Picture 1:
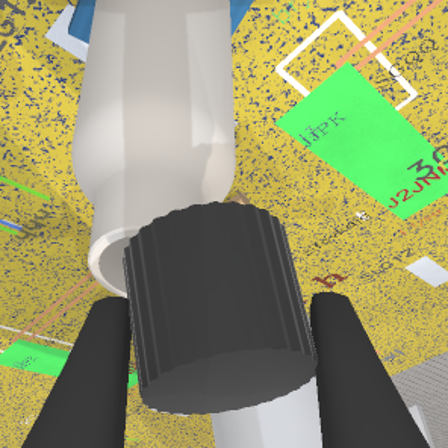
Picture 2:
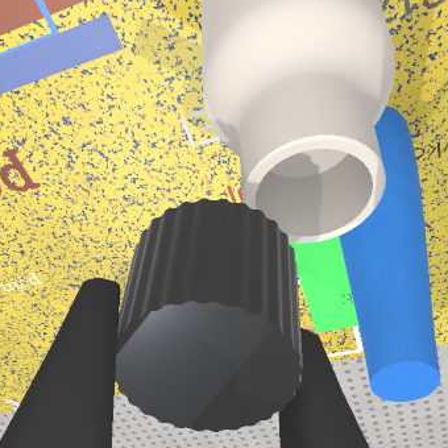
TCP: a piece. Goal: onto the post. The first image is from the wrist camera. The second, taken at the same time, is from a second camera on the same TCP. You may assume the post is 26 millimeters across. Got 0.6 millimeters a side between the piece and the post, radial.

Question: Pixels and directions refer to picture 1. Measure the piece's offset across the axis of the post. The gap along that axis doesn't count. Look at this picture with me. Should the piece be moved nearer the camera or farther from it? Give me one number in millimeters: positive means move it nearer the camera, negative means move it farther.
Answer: -17 mm
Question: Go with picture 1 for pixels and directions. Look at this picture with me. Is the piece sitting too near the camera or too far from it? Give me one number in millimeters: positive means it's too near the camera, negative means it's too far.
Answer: +17 mm
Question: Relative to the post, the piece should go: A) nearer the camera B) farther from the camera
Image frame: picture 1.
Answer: B
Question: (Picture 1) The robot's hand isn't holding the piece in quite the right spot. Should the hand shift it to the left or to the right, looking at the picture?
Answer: It should shift it to the left.
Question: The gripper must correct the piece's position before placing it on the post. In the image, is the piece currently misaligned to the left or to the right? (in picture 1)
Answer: To the right
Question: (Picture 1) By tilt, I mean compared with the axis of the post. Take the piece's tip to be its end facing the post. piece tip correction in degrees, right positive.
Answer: 10
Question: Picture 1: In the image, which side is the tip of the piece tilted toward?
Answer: Left
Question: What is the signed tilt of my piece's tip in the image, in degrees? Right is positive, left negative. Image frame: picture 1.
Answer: -10°
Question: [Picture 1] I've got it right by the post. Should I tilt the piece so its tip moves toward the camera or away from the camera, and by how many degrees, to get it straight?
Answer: Tip away from the camera, 8°
